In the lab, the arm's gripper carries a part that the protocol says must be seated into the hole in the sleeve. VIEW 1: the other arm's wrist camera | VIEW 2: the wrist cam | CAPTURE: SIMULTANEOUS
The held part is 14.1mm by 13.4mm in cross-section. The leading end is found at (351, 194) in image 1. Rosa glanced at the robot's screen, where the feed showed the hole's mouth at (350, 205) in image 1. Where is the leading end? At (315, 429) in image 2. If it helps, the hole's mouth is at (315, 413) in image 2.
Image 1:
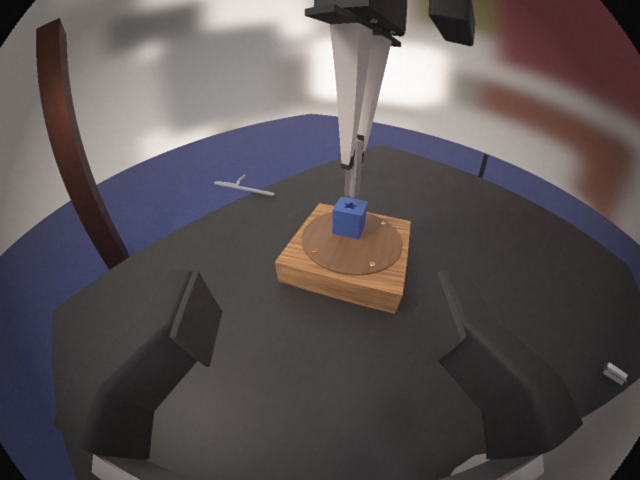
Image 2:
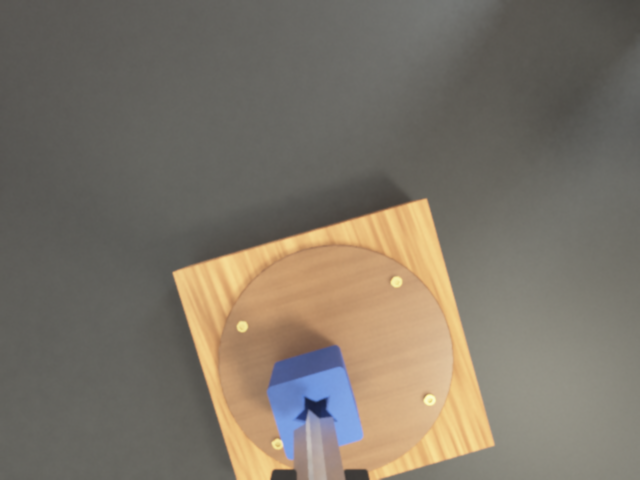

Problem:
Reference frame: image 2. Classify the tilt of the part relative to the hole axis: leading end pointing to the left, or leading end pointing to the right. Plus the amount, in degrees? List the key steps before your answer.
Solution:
Leading end at (315, 429)
20 mm back along its center line: (318, 460)
If it were straight, that would be at (315, 461)
The difference has a component of 2.8 px to the right
At about 3.36 px/mm, that's 2.8 / 3.36 = 0.8 mm
Its back end leans asin(0.8 / 20) = 2° that way, so its leading end points to the left
=> Left, 2°

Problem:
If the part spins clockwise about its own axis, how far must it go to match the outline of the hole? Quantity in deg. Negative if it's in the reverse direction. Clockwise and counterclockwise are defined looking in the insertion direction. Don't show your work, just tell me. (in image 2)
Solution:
-16

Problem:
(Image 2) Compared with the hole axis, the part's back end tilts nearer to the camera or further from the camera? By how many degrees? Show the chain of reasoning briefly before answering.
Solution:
Leading end at (315, 429)
20 mm back along its center line: (318, 460)
If it were straight, that would be at (315, 461)
The difference has a component of 0.9 px nearer to the camera
At about 3.27 px/mm, that's 0.9 / 3.27 = 0.3 mm
Its back end leans asin(0.3 / 20) = 1° that way, so its leading end points further from the camera
=> Nearer, 1°

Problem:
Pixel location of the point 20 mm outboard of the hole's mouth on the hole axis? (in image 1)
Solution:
(352, 186)

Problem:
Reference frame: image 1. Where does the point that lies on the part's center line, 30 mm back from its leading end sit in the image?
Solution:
(353, 165)

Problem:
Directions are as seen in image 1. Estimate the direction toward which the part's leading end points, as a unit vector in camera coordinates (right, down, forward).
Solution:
[0.03, 0.75, 0.67]

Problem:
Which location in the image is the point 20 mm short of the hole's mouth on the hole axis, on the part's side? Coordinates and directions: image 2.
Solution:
(315, 441)

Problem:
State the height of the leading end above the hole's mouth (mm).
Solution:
11.7 mm

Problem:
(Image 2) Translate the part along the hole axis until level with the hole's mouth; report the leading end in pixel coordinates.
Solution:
(315, 413)

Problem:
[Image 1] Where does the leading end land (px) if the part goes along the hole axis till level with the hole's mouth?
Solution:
(350, 205)

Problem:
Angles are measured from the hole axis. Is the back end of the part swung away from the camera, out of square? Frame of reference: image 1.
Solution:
No

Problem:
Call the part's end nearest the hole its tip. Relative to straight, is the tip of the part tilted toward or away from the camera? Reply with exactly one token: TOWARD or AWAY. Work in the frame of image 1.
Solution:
AWAY
